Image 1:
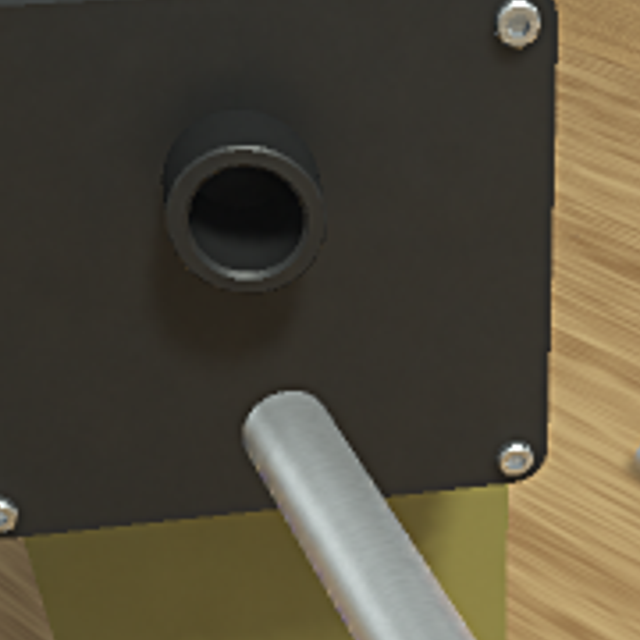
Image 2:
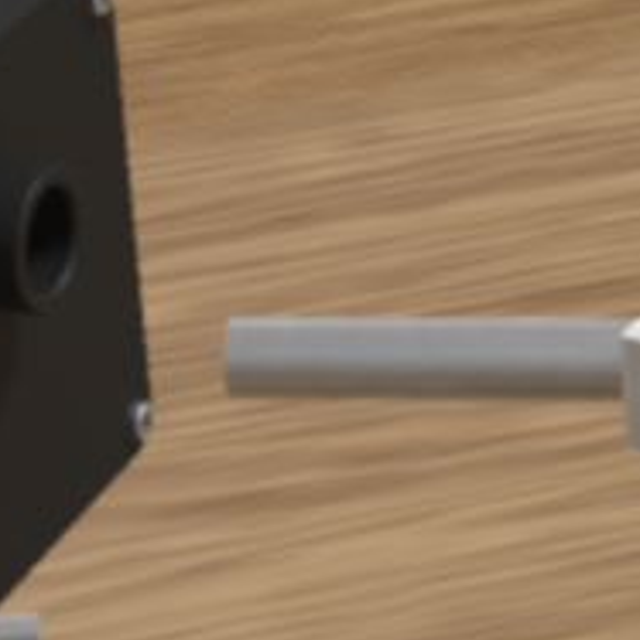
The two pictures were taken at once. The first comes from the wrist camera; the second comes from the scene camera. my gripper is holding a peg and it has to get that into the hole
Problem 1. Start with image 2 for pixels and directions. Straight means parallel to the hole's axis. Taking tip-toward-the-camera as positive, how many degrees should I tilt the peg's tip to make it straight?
-12 degrees

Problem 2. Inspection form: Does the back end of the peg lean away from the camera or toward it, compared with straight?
The back end leans 12° away from the camera.

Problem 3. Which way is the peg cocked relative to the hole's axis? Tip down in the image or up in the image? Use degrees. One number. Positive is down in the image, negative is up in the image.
8

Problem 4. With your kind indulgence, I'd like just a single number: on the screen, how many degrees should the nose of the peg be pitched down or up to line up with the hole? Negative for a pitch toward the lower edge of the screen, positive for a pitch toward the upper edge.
+8°

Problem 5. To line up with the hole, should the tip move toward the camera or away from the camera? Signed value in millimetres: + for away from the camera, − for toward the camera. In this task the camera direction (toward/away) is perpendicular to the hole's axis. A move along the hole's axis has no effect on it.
-8.7
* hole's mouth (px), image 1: x=247, y=223
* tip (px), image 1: x=286, y=430
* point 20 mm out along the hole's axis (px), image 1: x=258, y=307
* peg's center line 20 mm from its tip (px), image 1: x=342, y=521
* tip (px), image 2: x=231, y=358
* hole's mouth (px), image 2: x=53, y=240
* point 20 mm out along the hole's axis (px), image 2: x=188, y=259
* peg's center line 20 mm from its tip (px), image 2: x=379, y=358
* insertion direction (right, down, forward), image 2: [-0.93, -0.12, 0.34]
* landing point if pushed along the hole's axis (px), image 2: x=67, y=334
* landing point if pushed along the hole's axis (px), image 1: x=271, y=324

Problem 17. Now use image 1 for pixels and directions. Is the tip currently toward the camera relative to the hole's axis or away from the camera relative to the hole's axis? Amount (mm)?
away, 14.9 mm

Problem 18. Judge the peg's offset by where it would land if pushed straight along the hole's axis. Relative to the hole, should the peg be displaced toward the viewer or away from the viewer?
Toward the viewer
